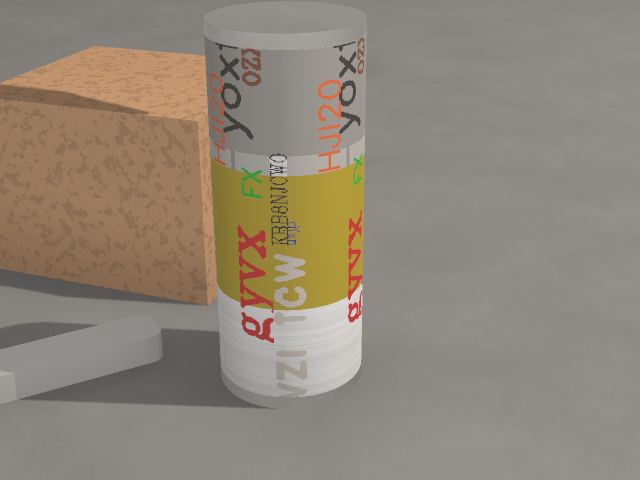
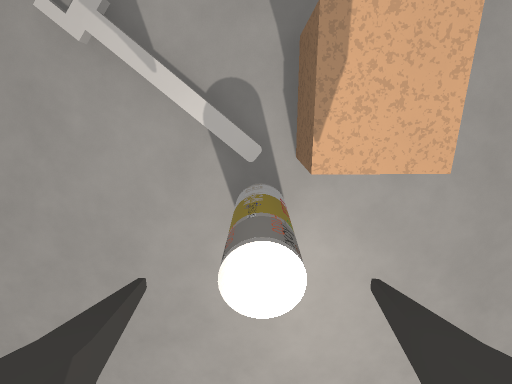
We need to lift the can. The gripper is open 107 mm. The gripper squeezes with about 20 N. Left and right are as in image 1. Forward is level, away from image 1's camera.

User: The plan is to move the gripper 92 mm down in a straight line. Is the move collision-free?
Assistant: Yes
